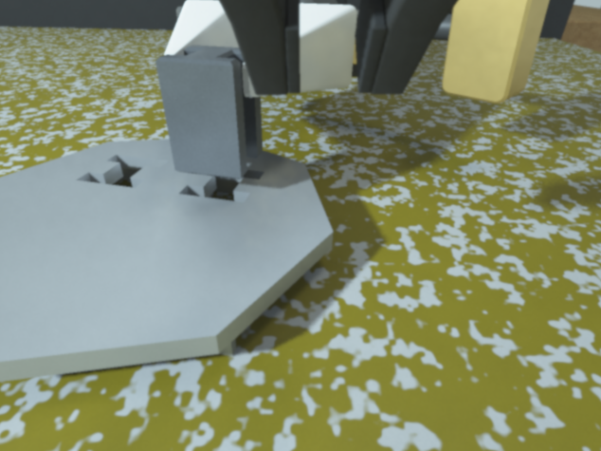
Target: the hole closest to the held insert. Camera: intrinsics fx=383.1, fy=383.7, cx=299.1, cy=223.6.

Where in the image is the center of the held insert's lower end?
(221, 162)
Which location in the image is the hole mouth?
(223, 182)
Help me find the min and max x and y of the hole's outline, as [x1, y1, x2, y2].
[181, 165, 262, 201]
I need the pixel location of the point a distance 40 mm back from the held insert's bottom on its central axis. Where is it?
(211, 64)
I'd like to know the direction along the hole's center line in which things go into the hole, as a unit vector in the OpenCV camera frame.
[-0.01, 0.83, 0.56]
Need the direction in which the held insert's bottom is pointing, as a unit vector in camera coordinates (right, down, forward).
[-0.02, 0.83, 0.56]
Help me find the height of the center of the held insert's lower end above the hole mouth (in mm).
9 mm
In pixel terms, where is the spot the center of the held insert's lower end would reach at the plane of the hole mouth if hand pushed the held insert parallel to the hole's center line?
(223, 182)
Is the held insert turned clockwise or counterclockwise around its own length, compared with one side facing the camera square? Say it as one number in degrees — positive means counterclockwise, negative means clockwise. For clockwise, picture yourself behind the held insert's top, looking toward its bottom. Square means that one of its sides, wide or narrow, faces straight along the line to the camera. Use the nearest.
-25
